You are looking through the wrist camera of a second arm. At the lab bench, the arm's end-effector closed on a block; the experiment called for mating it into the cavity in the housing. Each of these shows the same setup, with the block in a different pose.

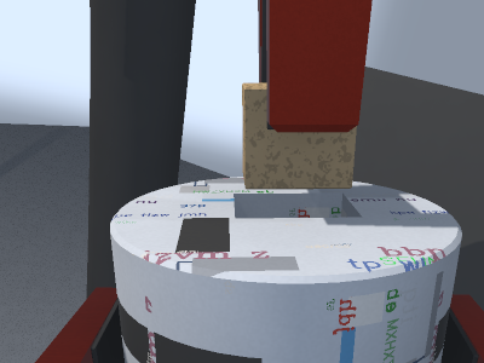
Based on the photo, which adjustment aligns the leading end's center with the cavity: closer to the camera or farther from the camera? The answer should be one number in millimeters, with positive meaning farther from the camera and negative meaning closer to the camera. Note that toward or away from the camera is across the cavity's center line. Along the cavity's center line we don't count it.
0.0
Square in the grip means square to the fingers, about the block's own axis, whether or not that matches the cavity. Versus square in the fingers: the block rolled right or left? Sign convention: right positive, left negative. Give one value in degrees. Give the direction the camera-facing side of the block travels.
0
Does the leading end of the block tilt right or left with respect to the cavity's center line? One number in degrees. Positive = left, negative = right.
0
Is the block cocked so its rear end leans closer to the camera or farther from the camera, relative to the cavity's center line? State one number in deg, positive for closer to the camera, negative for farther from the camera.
0
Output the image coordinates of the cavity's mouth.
[293, 204]

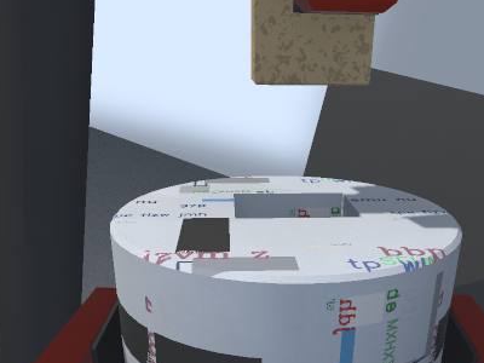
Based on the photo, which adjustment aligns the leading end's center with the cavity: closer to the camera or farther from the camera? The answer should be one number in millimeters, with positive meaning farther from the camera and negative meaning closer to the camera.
-0.6
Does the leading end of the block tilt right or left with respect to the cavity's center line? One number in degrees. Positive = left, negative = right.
0
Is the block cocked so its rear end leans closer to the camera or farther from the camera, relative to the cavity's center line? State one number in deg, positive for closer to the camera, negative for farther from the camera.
0
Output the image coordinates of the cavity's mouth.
[293, 204]

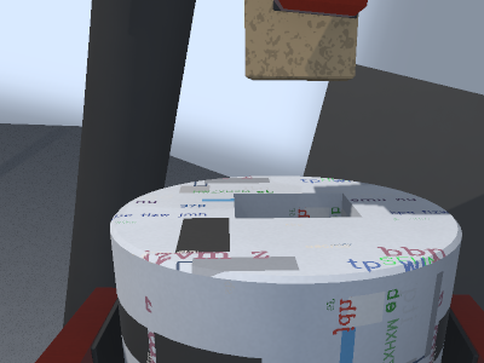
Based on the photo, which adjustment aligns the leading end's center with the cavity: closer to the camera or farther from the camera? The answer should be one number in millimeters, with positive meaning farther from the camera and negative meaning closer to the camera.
-7.3
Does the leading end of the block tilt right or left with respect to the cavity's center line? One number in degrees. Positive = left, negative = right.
0
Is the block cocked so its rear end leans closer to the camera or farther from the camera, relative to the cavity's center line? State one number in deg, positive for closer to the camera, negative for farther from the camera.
-5
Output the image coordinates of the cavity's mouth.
[293, 204]
